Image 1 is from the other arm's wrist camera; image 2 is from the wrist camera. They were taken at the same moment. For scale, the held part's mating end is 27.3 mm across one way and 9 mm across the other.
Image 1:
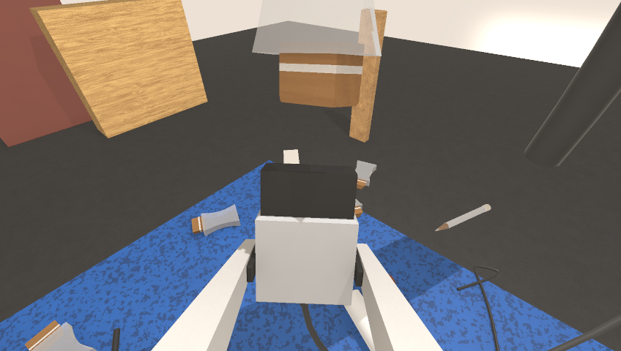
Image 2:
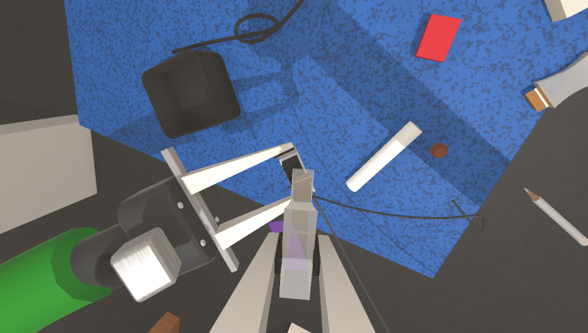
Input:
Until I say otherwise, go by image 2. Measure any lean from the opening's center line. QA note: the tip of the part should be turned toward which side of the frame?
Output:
Left
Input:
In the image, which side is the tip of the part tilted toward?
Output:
Right
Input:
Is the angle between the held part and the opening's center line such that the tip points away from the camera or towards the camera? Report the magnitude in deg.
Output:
Towards, 0.9 degrees
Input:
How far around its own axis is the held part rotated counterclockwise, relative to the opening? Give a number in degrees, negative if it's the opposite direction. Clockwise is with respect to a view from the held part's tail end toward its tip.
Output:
-27.8
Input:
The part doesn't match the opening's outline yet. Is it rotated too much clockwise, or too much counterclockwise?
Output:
It's rotated too much clockwise.
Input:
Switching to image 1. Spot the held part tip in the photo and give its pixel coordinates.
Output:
(312,103)
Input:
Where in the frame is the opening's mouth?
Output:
(309,168)
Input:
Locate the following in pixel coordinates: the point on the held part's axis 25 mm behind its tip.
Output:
(315,12)
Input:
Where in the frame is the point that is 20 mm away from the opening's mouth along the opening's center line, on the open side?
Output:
(311,106)
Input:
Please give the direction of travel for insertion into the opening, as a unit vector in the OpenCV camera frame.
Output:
[-0.04, 0.97, 0.26]
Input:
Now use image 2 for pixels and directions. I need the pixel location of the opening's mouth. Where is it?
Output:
(299,182)
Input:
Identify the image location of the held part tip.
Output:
(301,192)
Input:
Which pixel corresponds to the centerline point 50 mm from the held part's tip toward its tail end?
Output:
(298,234)
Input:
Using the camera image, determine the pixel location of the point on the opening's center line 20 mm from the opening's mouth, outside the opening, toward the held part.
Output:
(301,191)
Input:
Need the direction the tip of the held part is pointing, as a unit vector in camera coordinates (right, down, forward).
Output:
[0.05, -0.27, 0.96]
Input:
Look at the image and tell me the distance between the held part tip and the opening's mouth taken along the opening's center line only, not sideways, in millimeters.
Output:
21 mm
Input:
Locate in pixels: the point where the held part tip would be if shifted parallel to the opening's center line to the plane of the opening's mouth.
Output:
(299,182)
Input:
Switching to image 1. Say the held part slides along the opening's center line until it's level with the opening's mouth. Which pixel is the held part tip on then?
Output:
(309,168)
